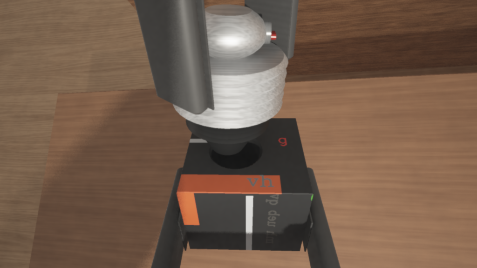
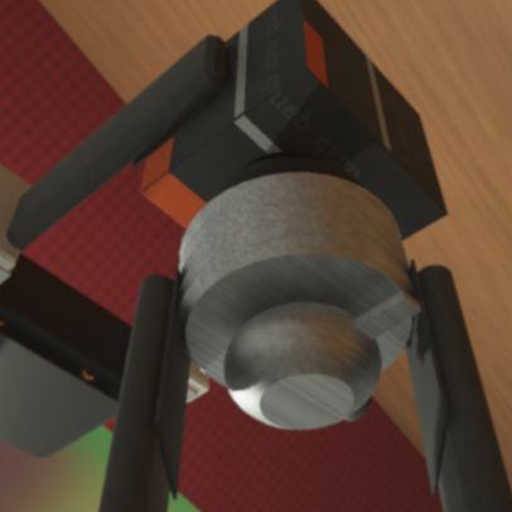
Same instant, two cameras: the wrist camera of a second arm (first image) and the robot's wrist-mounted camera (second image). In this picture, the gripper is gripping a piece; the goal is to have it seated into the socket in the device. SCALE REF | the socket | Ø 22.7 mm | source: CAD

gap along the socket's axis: 0.6 mm

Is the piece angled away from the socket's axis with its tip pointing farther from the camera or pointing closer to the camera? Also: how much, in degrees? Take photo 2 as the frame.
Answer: 1° closer
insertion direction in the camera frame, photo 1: [0.02, 0.78, 0.62]
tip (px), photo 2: [282, 178]

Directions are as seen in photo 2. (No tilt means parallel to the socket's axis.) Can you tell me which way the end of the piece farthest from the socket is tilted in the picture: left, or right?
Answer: Right

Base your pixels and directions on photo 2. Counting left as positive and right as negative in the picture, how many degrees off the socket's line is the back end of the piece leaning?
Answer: -3°

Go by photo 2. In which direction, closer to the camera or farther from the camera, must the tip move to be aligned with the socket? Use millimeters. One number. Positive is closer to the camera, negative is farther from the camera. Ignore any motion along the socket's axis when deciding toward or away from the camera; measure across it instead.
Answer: -4.9

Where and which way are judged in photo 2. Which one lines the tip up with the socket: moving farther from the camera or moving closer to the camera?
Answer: farther
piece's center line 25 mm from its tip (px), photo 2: [291, 258]
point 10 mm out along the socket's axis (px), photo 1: [235, 132]
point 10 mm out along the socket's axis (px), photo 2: [284, 223]
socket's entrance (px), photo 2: [283, 193]
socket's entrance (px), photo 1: [235, 149]
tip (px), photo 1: [227, 144]
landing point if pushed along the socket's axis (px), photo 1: [227, 145]
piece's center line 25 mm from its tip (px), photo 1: [227, 97]
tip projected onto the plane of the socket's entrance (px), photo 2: [282, 177]

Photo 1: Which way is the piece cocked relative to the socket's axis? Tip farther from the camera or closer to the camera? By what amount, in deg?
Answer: 1° closer
